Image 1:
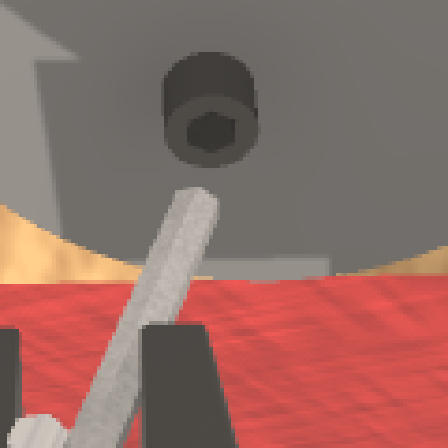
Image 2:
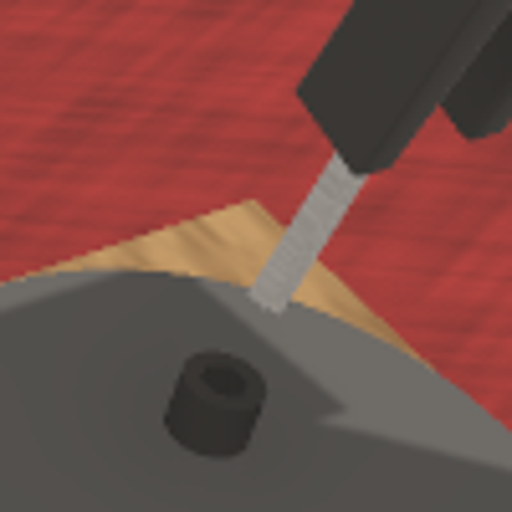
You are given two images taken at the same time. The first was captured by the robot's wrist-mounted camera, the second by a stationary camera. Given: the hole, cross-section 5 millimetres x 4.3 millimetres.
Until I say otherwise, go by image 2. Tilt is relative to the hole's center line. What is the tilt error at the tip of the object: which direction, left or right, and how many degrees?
Left, 11°

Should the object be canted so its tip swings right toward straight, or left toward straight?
Right

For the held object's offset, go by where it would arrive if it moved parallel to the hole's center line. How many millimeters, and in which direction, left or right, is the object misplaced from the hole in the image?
0.9 mm, right

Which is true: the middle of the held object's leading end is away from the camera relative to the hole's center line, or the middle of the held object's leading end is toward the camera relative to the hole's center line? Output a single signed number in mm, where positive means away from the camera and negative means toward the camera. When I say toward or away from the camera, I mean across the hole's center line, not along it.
1.4

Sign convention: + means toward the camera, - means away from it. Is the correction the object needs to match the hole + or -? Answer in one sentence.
The correction is +.

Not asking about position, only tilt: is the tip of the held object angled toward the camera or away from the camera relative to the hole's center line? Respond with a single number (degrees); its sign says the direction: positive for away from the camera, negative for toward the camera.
-16

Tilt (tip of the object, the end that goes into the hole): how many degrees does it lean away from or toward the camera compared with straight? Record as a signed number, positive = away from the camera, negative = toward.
-16°
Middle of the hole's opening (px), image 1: [211, 132]
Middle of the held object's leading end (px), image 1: [198, 202]
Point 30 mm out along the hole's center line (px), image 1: [232, 381]
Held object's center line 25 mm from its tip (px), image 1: [108, 413]
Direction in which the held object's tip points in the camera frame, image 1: [0.30, -0.69, 0.66]
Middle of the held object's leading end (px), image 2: [264, 302]
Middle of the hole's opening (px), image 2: [224, 380]
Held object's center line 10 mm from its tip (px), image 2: [318, 217]
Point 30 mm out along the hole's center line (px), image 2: [317, 136]
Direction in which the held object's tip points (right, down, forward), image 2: [-0.48, 0.79, 0.38]
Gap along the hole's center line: 9.2 mm
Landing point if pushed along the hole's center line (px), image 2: [237, 376]
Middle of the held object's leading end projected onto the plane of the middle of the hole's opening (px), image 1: [193, 133]

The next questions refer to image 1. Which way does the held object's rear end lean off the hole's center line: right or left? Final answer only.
Left
